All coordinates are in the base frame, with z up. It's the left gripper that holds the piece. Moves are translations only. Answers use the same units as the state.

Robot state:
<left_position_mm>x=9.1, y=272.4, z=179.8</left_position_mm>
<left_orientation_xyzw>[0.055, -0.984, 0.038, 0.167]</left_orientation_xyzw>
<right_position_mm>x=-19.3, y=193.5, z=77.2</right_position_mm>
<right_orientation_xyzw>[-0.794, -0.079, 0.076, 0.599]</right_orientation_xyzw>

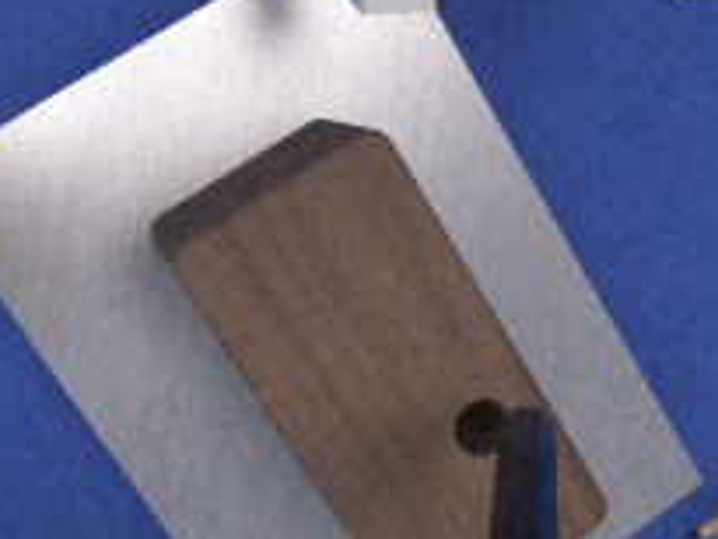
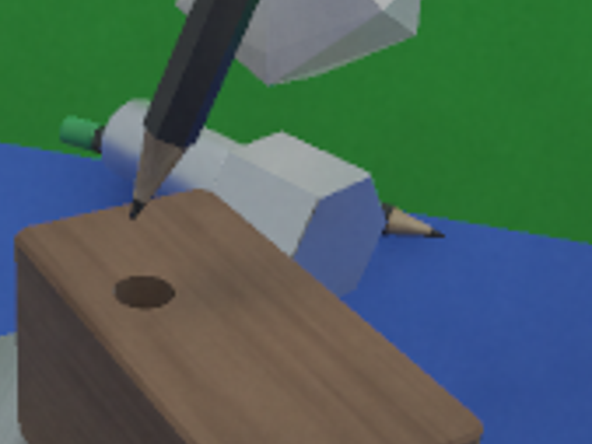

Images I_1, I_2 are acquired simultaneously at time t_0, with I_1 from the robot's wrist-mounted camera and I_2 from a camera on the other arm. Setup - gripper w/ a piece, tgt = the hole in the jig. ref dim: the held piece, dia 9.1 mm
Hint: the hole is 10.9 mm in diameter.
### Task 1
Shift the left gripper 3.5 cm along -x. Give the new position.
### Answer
x=-25.9, y=272.4, z=179.8
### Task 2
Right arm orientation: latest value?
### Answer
[-0.794, -0.079, 0.076, 0.599]
